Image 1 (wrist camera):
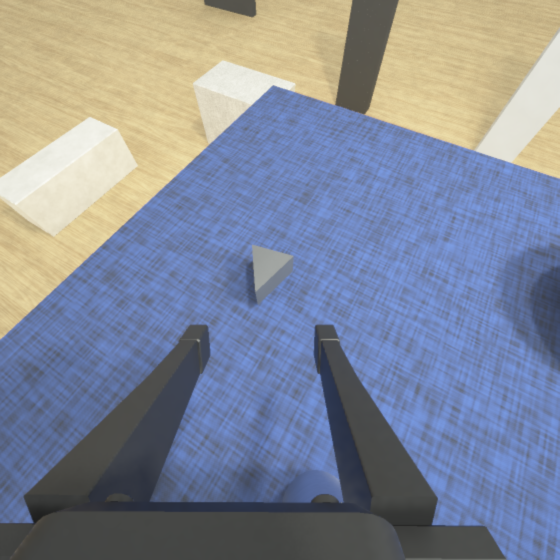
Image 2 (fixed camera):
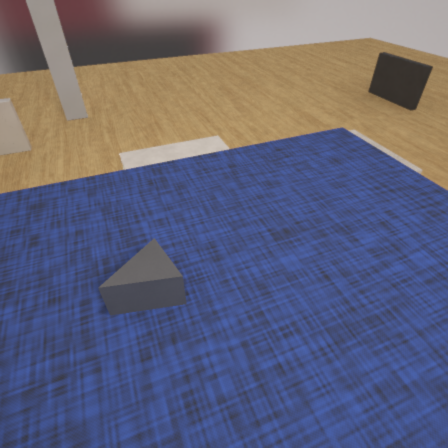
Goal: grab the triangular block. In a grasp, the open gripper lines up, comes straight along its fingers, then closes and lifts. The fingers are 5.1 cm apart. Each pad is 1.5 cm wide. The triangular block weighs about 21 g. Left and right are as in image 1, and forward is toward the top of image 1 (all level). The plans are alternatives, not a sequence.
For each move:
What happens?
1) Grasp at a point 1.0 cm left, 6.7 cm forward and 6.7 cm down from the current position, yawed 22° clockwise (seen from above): The fingers miss it, and close on air.
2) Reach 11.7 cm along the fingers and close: It's held firmly, and lifts cleanly.
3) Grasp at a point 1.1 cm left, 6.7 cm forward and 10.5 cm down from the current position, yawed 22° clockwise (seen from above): A finger hits the table on the way in.
